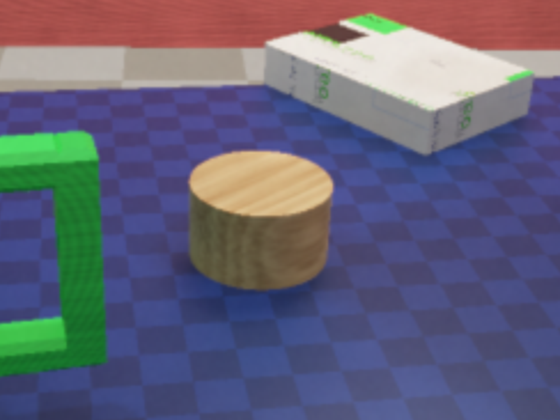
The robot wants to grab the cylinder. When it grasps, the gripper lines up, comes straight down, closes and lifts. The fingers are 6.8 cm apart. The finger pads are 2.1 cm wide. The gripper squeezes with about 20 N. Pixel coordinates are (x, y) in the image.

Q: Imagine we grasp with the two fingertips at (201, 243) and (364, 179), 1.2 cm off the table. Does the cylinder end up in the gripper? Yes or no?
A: Yes
